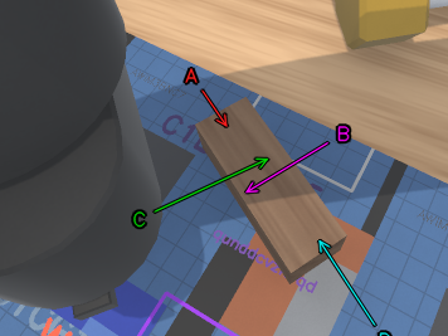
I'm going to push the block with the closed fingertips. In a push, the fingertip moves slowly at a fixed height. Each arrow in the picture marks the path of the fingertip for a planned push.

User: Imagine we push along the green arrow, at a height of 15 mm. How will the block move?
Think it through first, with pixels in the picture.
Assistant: The push goes from [154, 211] to [267, 159].
In the picture, it goes mostly right.
The center of mass is at [267, 186].
The push's line passes above the center of mass.
Pushing right, above the center of mass, turns it clockwise.
Answer: It slides, and turns clockwise by about 35° (seen from above).
